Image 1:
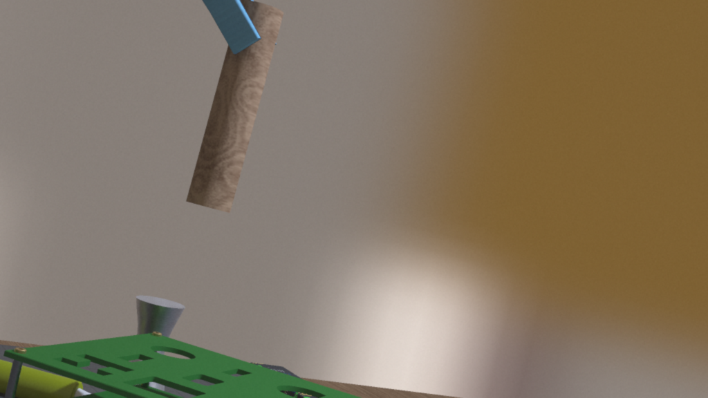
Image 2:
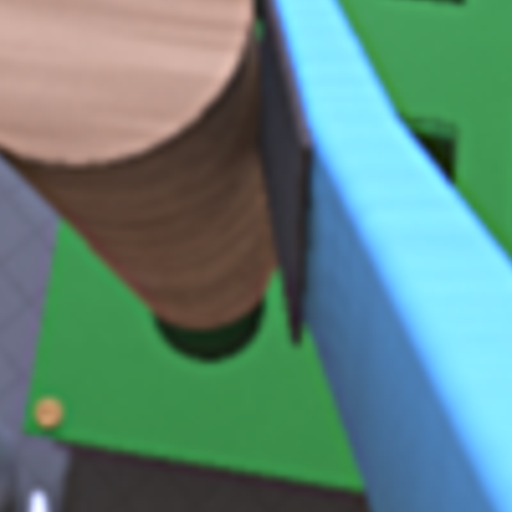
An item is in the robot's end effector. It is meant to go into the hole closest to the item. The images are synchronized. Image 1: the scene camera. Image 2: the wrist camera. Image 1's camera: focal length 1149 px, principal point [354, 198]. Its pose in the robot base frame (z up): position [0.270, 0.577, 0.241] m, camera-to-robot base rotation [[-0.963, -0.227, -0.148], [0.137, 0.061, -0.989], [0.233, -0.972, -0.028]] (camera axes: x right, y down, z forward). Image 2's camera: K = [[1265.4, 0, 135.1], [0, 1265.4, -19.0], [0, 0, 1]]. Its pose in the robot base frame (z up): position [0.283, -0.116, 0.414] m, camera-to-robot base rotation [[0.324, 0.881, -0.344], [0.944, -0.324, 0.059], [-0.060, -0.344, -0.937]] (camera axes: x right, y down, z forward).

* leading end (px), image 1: [208, 207]
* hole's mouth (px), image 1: [172, 352]
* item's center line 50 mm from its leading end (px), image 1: [230, 125]
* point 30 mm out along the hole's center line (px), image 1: [184, 303]
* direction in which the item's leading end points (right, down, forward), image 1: [-0.26, 0.97, -0.03]
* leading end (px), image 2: [199, 246]
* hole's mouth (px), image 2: [208, 302]
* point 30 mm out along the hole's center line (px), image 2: [207, 287]
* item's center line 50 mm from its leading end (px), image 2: [171, 185]
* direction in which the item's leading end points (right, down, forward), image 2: [0.12, 0.35, 0.93]
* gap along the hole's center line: 88.9 mm
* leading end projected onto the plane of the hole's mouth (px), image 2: [203, 301]
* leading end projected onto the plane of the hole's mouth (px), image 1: [173, 352]
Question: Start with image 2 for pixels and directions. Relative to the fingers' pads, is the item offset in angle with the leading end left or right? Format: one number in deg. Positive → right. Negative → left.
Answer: 7.0
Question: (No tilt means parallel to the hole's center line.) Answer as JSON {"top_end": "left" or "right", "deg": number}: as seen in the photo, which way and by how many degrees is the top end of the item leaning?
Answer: {"top_end": "left", "deg": 3.6}
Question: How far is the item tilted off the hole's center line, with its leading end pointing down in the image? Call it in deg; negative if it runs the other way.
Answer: 0.7
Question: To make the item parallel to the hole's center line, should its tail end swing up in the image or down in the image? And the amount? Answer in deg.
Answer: down, 0.7°
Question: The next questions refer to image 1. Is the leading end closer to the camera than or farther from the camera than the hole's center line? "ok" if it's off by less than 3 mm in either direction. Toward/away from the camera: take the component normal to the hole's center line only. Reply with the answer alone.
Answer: ok
